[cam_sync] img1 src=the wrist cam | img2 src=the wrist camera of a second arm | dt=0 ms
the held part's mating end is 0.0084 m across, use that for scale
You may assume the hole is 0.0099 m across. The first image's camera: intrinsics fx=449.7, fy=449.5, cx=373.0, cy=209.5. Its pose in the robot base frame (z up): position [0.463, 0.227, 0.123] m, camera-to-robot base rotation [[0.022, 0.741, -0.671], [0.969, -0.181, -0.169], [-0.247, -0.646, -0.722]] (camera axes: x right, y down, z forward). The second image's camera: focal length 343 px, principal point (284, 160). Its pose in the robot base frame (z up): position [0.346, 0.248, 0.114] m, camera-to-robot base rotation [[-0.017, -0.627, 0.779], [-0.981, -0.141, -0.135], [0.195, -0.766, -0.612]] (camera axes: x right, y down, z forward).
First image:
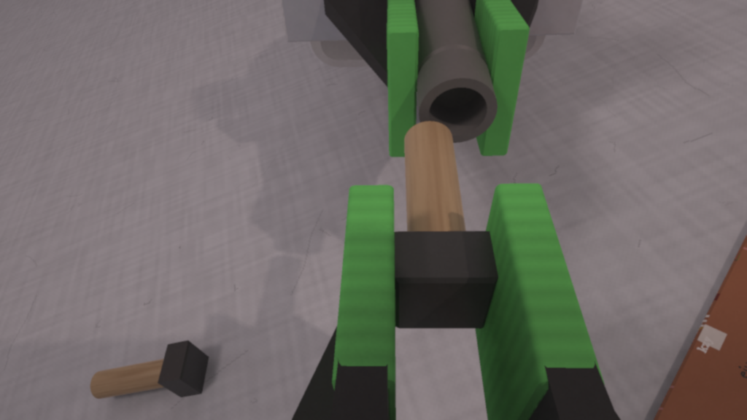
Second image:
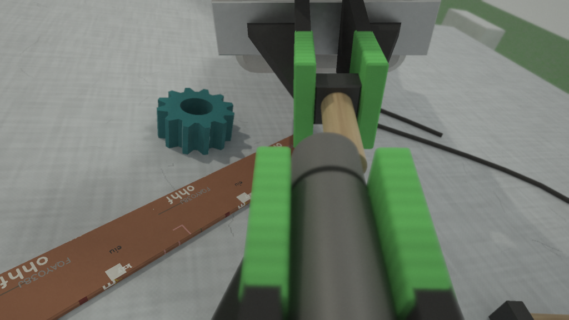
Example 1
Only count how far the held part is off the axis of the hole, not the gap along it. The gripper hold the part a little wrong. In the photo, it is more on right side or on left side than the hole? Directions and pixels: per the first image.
Left side

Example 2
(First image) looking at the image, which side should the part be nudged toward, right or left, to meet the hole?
right

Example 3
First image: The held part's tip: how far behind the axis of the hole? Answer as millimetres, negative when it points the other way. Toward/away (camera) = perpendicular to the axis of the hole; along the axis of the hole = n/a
+3

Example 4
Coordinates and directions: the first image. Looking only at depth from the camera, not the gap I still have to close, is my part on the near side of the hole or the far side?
It's on the far side.
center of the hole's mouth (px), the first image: (457, 112)
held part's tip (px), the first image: (428, 140)
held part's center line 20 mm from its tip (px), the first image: (435, 228)
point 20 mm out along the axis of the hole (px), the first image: (471, 195)
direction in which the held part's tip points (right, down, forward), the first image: [0.03, -0.74, 0.67]
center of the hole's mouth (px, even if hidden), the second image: (325, 160)
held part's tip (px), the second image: (347, 167)
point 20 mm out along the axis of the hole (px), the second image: (320, 108)
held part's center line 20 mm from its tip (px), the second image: (338, 116)
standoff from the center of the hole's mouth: 3 mm
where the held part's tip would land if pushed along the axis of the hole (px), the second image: (348, 175)
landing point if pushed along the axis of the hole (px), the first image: (427, 131)

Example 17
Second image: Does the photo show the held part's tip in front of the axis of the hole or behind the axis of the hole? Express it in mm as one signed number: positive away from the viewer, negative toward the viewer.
+5
